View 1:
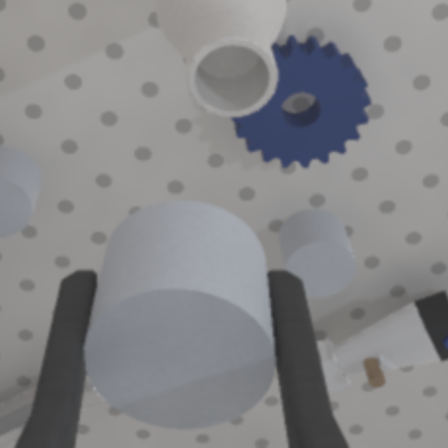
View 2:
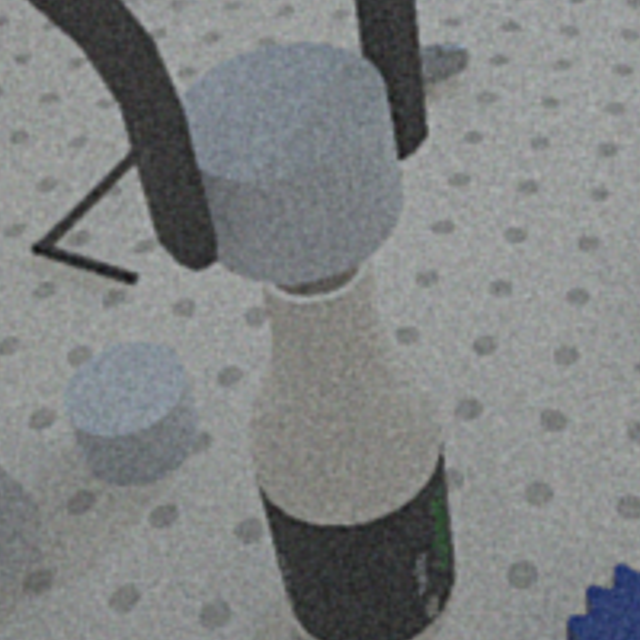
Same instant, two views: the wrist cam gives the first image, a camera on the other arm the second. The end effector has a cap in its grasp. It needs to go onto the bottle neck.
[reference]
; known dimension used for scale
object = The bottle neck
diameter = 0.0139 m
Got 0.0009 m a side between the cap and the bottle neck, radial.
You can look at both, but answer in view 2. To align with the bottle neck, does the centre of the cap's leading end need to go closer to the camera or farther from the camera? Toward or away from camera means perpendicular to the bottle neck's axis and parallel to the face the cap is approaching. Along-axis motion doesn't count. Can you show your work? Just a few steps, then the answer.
View 2: leading end at (303, 211), bottle neck at (314, 263)
View 1: leading end at (184, 264), bottle neck at (232, 78)
Let g be the gap along the axis, d the offset away from view 2's camera, and s the offset to the right in view 2
s ≈ -0.2 mm
In view 2 it looks 5.4 mm out along the axis: 0.73 g + 0.69 d = 5.4
In view 1 it looks 22.2 mm out along the axis: 0.49 g - 0.71 d + 0.51 s = 22.2
Solving: g = 22.4 mm, d = -15.9 mm
Answer: farther
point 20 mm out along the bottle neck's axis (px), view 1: (244, 158)
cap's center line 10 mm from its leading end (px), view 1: (180, 333)
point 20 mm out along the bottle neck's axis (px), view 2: (291, 135)
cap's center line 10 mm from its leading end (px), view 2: (285, 136)
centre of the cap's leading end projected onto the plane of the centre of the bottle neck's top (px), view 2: (330, 360)
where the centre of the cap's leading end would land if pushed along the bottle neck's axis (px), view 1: (184, 157)
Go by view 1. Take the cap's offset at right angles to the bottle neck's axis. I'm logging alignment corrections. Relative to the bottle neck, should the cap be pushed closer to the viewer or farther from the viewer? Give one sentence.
It should be pushed closer to the viewer.
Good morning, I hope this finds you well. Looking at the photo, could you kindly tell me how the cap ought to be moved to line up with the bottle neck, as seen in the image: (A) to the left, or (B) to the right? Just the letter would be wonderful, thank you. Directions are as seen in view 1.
B
